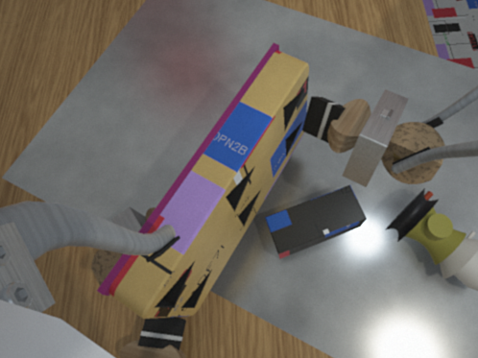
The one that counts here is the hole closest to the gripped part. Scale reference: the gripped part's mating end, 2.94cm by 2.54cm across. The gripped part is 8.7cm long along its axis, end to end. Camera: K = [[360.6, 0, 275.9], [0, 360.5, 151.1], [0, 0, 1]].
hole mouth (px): [291, 109]
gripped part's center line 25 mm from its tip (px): [345, 122]
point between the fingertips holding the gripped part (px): [401, 150]
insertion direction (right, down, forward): [-0.86, -0.44, 0.24]
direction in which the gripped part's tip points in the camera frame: [-0.87, -0.42, 0.24]
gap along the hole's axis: 8.7 mm
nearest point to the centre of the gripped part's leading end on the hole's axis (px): [303, 115]
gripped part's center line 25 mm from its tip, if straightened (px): [345, 123]

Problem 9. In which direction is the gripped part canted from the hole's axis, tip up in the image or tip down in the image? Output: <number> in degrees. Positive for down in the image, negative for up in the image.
1.1

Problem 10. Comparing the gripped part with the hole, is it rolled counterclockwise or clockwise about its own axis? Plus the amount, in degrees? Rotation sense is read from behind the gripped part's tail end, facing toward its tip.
clockwise, 25.4°

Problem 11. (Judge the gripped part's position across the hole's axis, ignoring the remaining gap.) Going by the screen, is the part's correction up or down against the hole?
The correction is down on the screen.

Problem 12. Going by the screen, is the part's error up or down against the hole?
The error is up on the screen.

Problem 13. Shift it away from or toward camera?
Toward
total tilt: 1.1°
